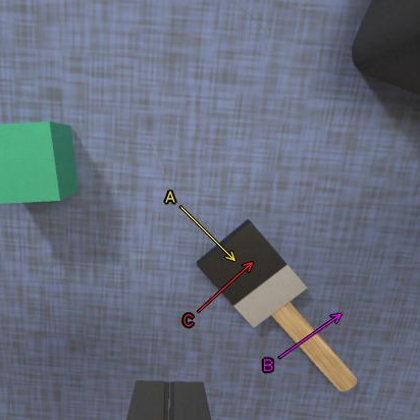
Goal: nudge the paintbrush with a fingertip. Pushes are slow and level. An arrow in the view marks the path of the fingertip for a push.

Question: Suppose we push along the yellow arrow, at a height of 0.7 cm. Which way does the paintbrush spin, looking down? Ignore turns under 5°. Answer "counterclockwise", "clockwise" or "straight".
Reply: straight
